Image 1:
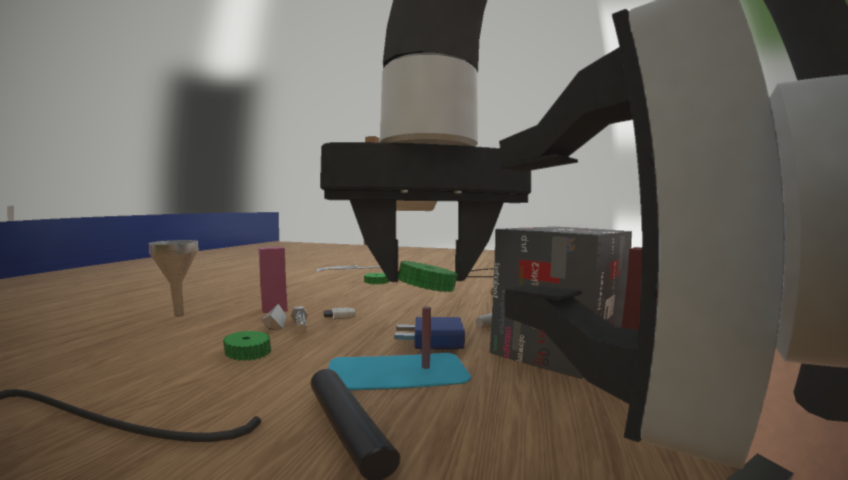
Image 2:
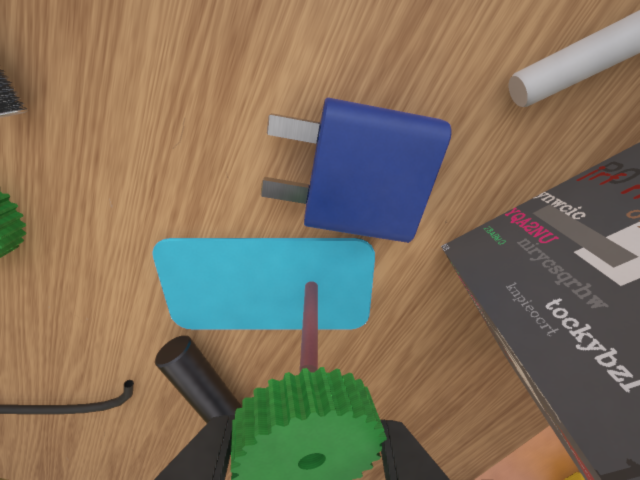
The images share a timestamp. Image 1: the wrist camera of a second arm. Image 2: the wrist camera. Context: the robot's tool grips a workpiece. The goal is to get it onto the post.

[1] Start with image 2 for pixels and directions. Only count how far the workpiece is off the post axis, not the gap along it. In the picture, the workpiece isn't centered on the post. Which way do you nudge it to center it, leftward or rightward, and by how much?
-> Rightward, 0.8 mm

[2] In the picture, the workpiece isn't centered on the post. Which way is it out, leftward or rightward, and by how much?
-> Leftward, 0.8 mm

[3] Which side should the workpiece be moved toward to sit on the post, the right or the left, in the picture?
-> right

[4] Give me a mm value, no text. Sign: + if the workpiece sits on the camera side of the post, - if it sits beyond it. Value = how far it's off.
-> 1.4

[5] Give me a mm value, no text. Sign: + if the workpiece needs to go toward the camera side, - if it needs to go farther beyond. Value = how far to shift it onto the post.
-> -1.4

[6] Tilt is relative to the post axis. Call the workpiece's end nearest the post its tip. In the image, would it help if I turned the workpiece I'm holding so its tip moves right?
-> Yes

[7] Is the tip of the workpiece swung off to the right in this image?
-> No.

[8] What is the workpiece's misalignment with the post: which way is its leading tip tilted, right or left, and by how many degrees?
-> Left, 12 degrees
